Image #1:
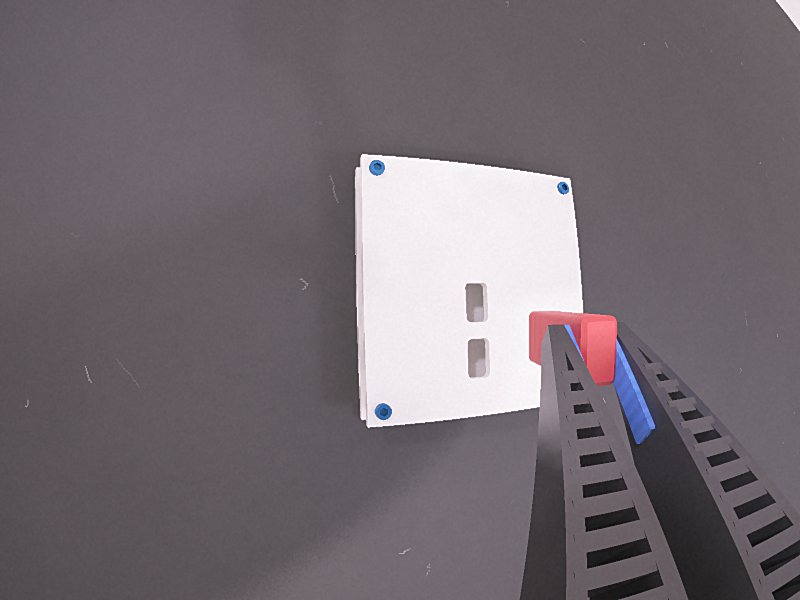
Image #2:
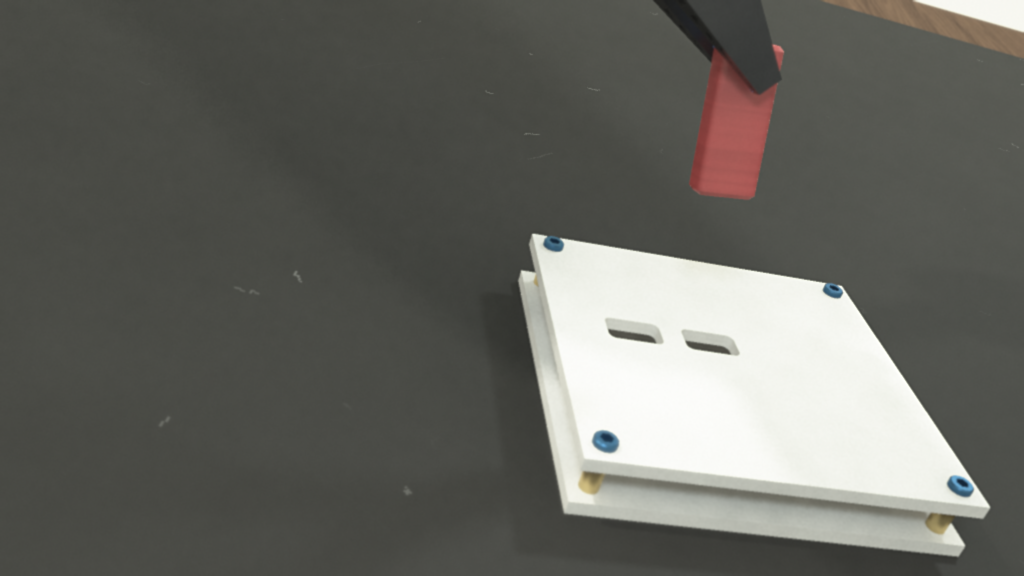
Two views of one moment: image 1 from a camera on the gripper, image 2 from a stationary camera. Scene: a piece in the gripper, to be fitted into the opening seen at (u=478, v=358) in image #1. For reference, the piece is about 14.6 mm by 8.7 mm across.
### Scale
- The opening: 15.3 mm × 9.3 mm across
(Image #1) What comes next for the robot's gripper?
Swing the piece's tail end 6° toward the top of the picture and 14° further from the camera, pivoting on its tip. Move the piece 8.6 mm toward the bottom of the picture and 1.2 mm further from the camera. Then guide it straight in.
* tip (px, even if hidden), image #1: [541, 336]
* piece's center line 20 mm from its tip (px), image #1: [569, 343]
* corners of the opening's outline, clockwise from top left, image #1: [467, 339], [489, 337], [490, 377], [468, 379]
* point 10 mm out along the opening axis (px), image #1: [491, 359]
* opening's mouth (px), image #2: [634, 330]
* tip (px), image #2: [720, 194]
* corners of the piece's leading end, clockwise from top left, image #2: [691, 188], [740, 193], [750, 199], [700, 194]
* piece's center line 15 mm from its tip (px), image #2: [732, 132]
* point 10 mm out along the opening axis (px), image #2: [646, 299]
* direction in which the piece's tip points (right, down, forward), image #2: [-0.13, 0.95, 0.29]
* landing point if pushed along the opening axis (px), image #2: [665, 335]
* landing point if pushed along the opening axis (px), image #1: [477, 335]
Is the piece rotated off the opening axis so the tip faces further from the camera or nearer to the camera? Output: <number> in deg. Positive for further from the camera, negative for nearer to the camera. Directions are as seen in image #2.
-12
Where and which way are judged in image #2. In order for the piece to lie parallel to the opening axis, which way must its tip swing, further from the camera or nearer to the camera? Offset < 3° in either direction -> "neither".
further
